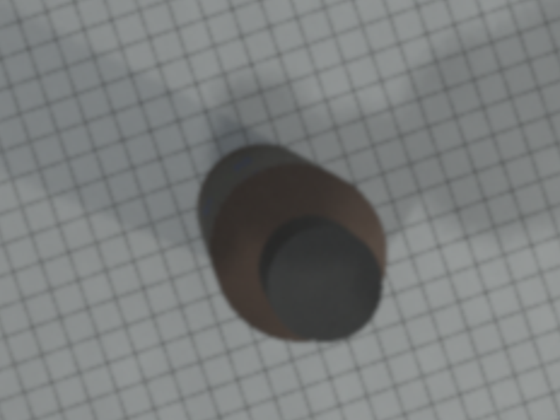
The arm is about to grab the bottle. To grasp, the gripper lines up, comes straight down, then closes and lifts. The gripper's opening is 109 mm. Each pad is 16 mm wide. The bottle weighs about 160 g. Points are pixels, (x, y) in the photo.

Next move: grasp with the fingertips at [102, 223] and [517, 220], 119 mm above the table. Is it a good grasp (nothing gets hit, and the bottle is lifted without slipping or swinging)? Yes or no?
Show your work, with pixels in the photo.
Way in: clear.
The fingers overlap it by 23 mm from their tips.
Width at the pads: 26 mm
Once gripped, the pads press on it about 10° from head-on.
Weight: about 160 g
Center of mass: [282, 234], 10 mm horizontally from the middle of where it's gripped
The pads can hold that.
Answer: Yes
